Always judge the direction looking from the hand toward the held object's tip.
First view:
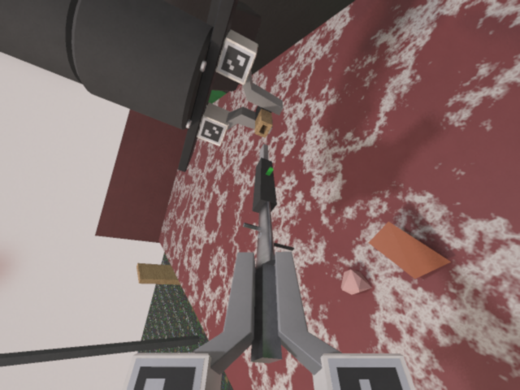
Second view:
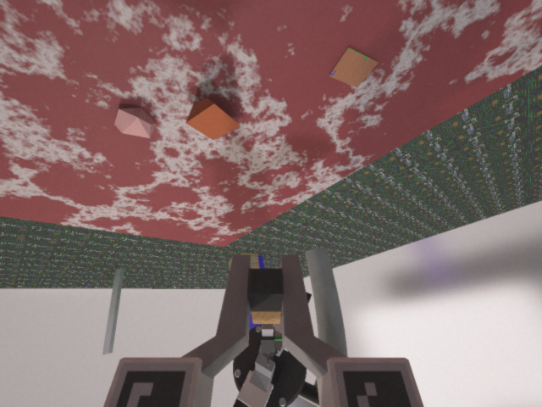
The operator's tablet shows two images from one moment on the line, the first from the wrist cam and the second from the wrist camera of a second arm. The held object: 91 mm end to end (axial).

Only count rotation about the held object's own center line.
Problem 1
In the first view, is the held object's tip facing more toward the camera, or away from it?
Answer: away
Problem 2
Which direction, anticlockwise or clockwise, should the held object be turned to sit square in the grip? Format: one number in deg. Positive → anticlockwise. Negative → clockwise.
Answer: 27
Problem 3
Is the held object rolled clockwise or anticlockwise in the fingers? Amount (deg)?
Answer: 27° clockwise
